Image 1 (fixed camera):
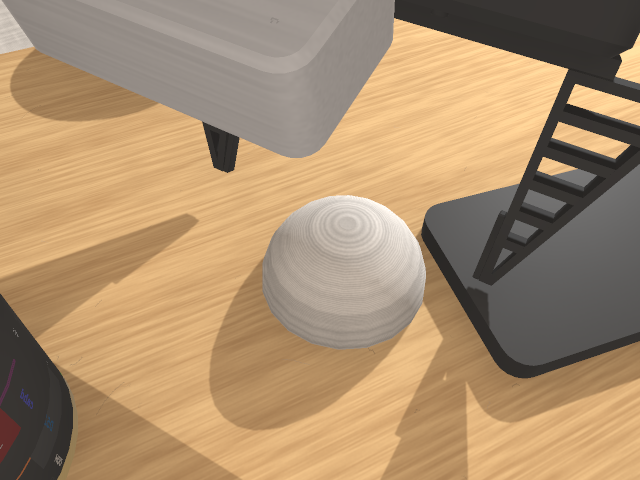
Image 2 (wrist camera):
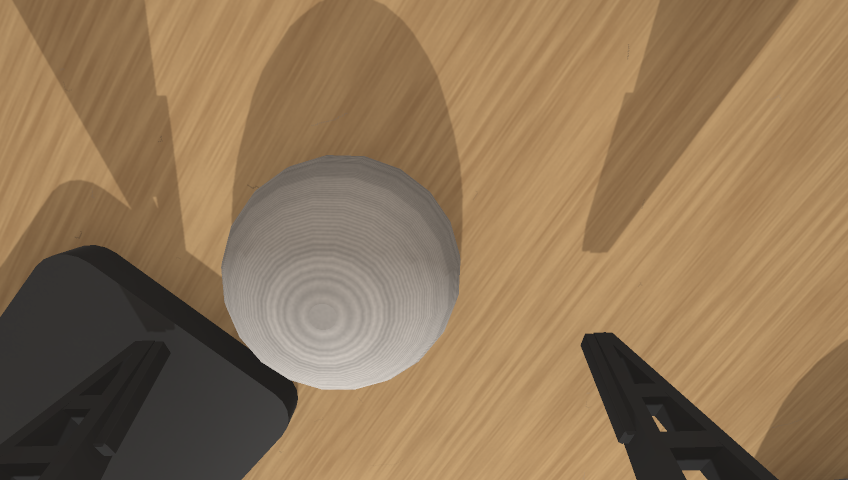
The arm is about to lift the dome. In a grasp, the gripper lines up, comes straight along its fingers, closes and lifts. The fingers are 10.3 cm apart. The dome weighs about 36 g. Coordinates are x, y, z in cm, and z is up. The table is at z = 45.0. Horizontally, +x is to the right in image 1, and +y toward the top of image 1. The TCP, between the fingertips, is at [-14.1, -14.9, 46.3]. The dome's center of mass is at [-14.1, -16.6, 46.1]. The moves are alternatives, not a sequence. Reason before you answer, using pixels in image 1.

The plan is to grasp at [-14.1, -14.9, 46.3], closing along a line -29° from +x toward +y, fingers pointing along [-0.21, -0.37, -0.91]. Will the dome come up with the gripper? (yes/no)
Open fingertips: [231, 172] and [473, 274]
Their height above the table: 1.3 cm
Way in: clear.
The fingers overlap it by 1.2 cm from their tips.
They meet a corner or a slope.
That's too steep for friction to hold.
Answer: no

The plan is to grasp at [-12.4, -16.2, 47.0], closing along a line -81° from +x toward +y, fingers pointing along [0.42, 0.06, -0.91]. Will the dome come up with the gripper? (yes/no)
Open fingertips: [365, 140] and [435, 366]
Their height above the table: 2.0 cm
Way in: clear.
The fingers overlap it by 1.1 cm from their tips.
They meet a corner or a slope.
That's too steep for friction to hold.
Answer: no

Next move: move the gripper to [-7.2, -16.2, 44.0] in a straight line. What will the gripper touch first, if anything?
Path of the gripper's tip: [343, 219] to [517, 284]
Height above the table: 1.3 cm to -1.0 cm
After 0.9 cm, a finger hits the phone at [512, 286].
Answer: The phone
